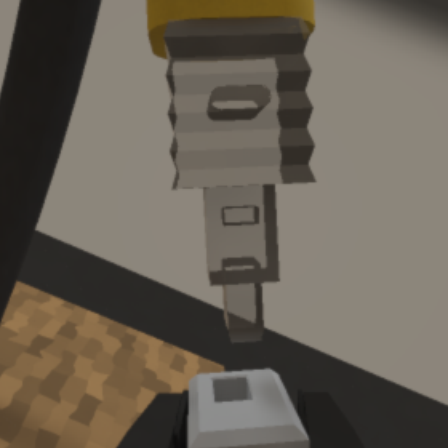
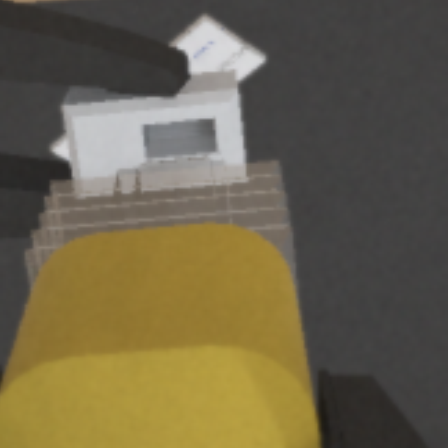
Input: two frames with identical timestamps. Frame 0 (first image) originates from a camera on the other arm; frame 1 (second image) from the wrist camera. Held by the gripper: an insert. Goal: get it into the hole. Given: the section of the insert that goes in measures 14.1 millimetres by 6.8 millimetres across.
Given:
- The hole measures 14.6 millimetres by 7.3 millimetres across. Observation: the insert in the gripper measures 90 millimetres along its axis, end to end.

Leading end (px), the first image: [243, 334]
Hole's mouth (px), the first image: [231, 387]
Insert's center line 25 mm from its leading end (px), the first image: [237, 211]
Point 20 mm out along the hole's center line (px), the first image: [226, 290]
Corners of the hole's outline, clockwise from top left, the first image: [212, 377], [246, 375], [253, 398], [215, 401]
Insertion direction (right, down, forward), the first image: [0.05, 1.00, 0.04]
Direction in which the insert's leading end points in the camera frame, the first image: [0.05, 1.00, 0.04]
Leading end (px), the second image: [177, 173]
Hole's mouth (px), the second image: [179, 139]
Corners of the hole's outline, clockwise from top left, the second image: [141, 125], [213, 118], [217, 152], [145, 159]
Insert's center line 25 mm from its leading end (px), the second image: [173, 228]
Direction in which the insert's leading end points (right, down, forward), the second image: [0.03, -0.27, 0.96]
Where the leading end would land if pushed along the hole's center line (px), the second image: [178, 153]
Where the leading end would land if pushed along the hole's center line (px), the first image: [246, 387]
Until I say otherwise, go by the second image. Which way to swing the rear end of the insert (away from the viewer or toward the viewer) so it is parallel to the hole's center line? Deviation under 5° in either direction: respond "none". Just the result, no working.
none
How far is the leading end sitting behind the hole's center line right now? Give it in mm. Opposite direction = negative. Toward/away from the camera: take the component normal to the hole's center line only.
3.0
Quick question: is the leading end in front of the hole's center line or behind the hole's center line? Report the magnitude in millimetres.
3.0 mm behind
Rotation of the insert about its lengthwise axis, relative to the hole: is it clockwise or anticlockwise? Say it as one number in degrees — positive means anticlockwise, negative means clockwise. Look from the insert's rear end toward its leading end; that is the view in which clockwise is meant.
0
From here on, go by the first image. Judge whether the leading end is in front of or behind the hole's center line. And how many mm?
0.3 mm in front
